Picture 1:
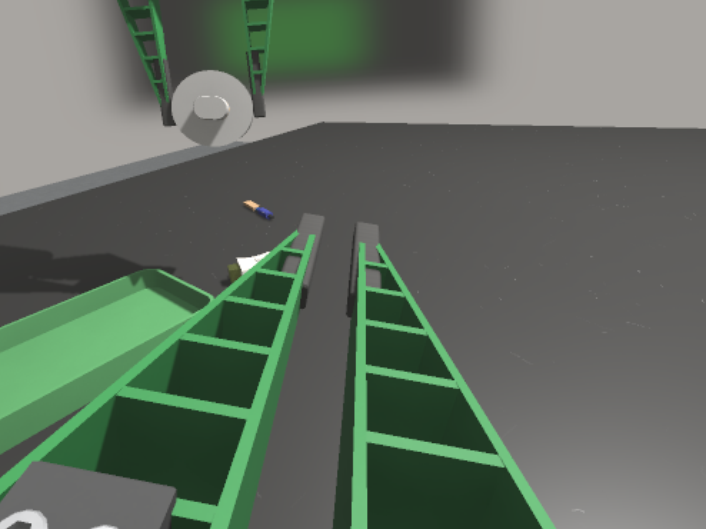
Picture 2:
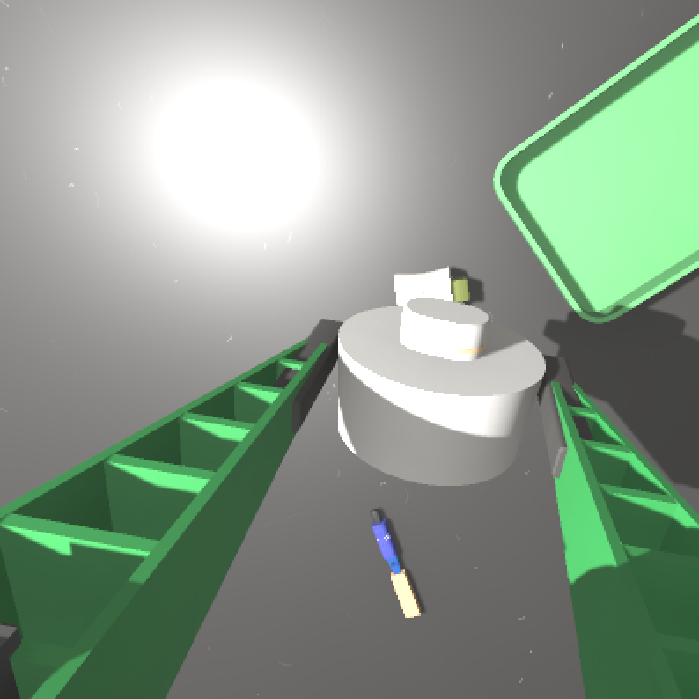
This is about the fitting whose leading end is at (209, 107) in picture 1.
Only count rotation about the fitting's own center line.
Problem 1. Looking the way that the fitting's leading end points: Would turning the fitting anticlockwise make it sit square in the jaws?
no
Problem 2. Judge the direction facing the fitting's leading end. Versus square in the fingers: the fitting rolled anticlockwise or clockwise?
clockwise
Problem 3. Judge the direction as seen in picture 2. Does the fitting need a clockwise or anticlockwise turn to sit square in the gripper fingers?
anticlockwise
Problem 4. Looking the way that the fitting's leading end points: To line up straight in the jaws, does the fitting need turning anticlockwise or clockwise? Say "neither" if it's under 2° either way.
clockwise
